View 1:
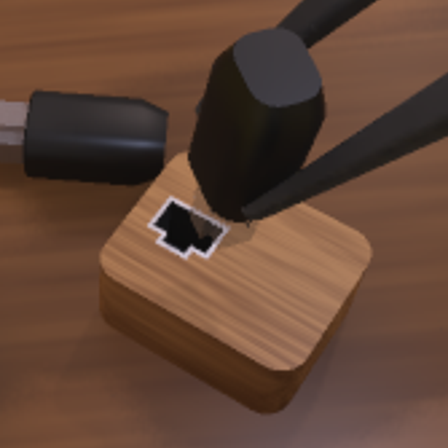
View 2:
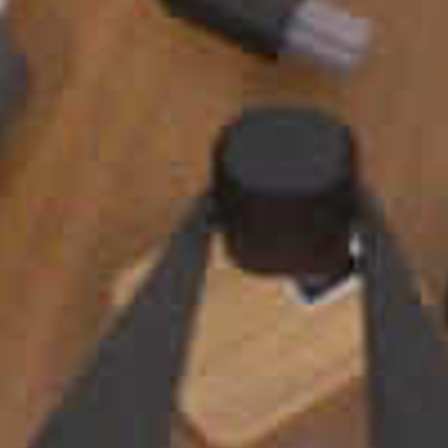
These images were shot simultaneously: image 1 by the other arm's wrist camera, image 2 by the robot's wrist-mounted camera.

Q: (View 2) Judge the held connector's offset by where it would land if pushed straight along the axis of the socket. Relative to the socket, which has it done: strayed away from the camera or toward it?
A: toward

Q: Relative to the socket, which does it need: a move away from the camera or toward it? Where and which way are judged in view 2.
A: away

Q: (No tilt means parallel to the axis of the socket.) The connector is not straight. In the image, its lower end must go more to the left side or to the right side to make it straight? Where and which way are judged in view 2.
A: left

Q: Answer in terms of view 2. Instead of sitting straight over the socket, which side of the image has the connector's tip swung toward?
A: Right

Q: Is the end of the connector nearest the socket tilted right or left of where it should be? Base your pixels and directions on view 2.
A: right

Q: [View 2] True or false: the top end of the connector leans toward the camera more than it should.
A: True

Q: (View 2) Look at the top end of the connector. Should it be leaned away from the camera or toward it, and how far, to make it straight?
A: Away from the camera, 3.7 degrees

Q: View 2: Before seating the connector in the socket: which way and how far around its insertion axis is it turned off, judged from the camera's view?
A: clockwise 36.3°

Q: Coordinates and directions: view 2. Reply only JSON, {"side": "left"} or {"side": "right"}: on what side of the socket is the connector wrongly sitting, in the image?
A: {"side": "left"}

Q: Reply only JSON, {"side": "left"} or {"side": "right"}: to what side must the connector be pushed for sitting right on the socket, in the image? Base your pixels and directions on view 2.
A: {"side": "right"}
